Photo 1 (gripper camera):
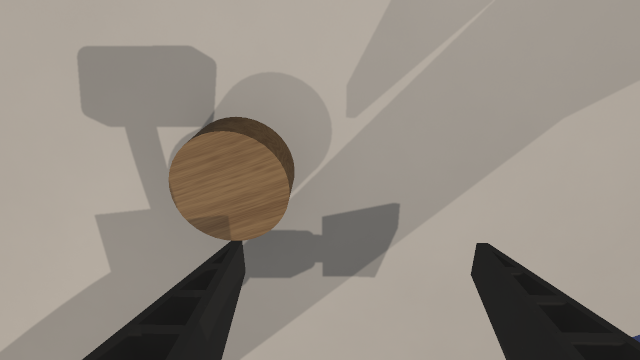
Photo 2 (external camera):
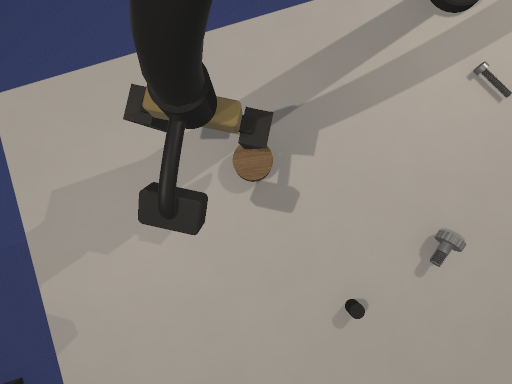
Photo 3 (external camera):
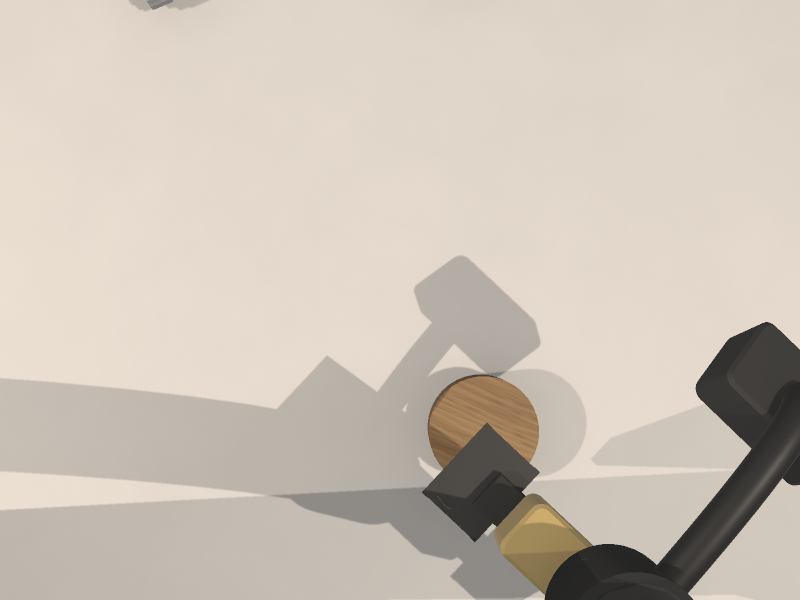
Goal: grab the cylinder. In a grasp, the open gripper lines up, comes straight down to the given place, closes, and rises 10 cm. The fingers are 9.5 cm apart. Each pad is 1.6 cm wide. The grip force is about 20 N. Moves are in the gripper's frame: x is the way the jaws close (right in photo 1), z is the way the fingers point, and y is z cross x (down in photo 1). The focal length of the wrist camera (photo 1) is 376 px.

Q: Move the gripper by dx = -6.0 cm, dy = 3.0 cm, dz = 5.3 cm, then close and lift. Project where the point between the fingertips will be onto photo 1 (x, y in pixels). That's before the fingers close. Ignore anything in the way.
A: (246, 245)

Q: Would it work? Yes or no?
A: No

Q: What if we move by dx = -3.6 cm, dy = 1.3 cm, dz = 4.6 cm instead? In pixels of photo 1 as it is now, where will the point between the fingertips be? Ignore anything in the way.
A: (286, 225)

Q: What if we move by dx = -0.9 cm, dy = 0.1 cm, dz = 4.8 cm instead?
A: (335, 205)

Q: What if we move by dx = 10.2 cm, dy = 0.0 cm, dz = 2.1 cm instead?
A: (580, 233)

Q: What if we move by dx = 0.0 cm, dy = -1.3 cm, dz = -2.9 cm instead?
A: (363, 277)

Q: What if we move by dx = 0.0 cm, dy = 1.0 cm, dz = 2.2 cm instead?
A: (354, 247)

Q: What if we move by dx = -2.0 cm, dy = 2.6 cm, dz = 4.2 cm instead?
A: (314, 251)

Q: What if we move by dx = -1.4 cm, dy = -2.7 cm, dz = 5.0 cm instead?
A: (326, 155)

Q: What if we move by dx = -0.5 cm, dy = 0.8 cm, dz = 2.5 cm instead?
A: (344, 240)
